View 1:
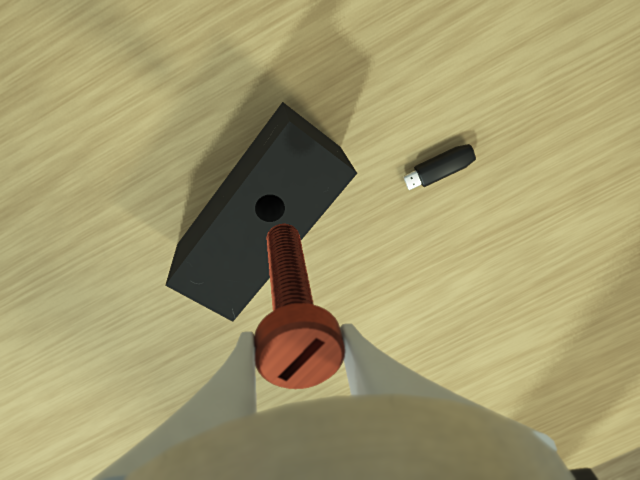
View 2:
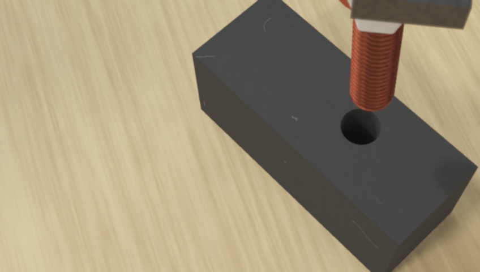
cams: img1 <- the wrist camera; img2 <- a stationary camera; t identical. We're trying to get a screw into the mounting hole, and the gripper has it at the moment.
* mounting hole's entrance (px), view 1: (270, 208)
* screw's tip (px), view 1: (283, 237)
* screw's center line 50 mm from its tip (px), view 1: (296, 332)
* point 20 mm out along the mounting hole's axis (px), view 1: (272, 229)
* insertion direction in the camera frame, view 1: [-0.13, -0.45, 0.89]
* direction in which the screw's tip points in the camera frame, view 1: [-0.13, -0.51, 0.85]
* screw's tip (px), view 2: (371, 92)
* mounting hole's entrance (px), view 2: (360, 126)
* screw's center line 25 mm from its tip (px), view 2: (376, 42)
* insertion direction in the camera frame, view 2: [0.03, 0.43, 0.90]
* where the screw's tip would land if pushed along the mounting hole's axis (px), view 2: (361, 137)
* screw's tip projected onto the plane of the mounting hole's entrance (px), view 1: (278, 207)
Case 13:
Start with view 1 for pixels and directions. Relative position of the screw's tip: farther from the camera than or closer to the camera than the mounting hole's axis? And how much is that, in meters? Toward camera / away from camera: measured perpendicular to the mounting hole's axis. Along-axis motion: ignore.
closer, 0.0001 m
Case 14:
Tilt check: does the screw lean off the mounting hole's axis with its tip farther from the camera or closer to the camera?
closer
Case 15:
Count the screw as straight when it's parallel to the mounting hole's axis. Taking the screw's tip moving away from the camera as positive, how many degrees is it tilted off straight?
-4°
